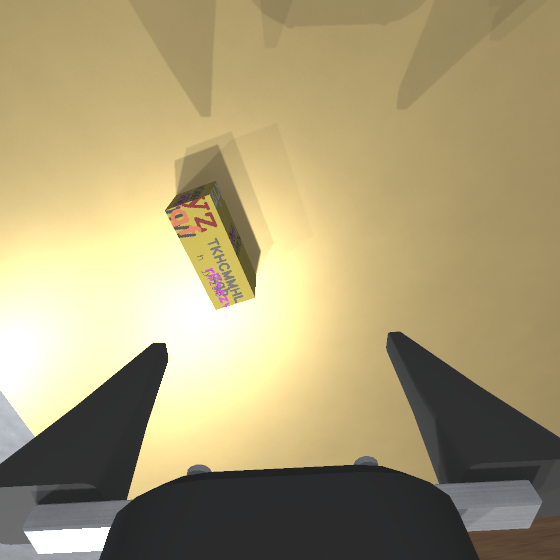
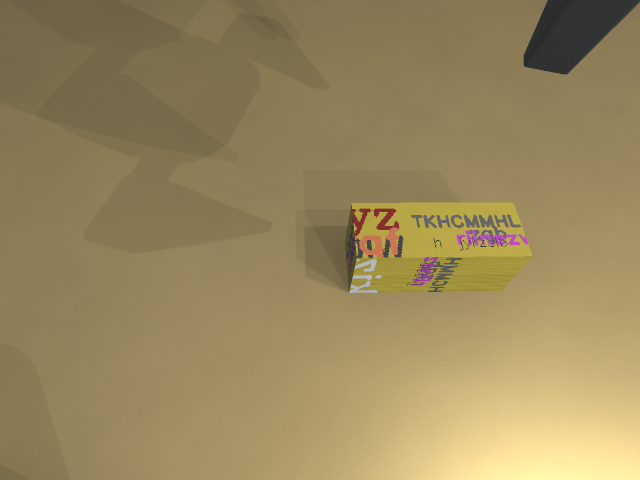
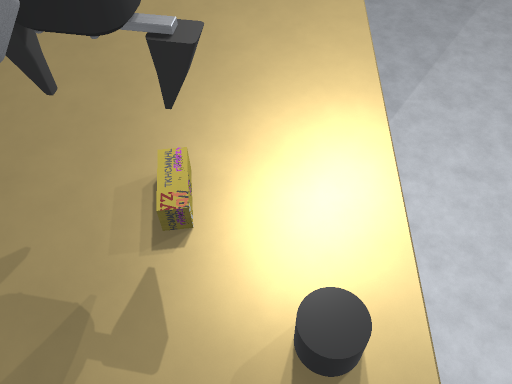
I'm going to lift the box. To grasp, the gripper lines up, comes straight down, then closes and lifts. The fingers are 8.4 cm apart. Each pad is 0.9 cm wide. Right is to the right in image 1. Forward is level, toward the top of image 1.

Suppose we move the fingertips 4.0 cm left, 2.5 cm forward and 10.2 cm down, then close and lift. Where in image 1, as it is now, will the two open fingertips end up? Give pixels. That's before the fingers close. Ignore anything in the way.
[132, 205] and [276, 199]

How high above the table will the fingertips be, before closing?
0.4 cm

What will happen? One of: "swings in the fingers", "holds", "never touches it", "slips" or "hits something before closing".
holds

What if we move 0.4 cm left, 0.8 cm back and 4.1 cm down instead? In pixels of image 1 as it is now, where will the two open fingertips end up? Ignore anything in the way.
[181, 309] and [353, 302]

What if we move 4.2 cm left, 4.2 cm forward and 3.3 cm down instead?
[65, 215] and [275, 207]
